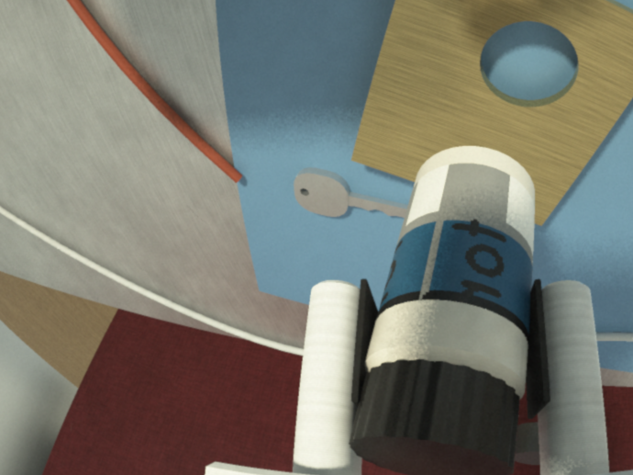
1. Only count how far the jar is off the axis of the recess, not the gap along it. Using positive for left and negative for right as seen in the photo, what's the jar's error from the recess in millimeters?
+10.5 mm
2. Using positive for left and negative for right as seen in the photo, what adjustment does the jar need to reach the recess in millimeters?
-10.5 mm
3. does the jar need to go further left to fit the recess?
no
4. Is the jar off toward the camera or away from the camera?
away from the camera
